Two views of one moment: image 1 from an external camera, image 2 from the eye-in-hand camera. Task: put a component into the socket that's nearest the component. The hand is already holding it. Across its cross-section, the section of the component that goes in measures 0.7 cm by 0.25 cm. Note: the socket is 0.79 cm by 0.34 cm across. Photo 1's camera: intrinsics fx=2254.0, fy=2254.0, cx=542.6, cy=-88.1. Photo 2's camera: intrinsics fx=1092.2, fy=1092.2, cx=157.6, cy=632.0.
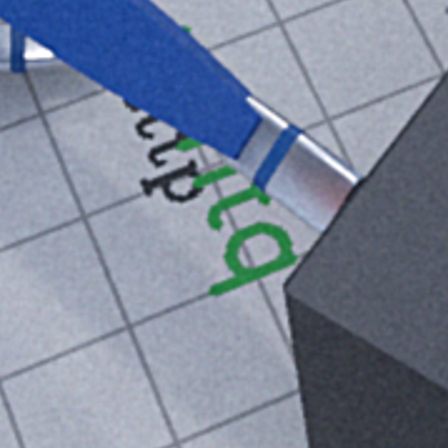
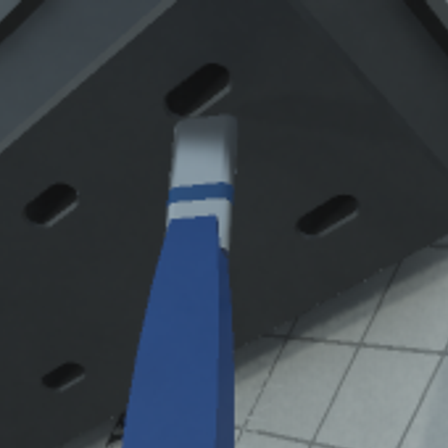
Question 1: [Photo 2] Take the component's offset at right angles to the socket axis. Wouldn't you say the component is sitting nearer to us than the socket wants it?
No
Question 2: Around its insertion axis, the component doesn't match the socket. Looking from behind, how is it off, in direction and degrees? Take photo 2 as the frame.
Clockwise by 29.0°
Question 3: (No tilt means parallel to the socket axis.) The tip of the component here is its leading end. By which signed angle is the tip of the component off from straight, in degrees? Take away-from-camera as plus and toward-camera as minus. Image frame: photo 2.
-12.7°
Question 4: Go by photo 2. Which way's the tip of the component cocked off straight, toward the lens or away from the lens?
Toward
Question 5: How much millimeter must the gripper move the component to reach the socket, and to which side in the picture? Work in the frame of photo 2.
1.2 mm to the left
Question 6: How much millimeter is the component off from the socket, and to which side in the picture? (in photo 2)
1.2 mm to the right
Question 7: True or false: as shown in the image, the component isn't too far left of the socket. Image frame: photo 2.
True
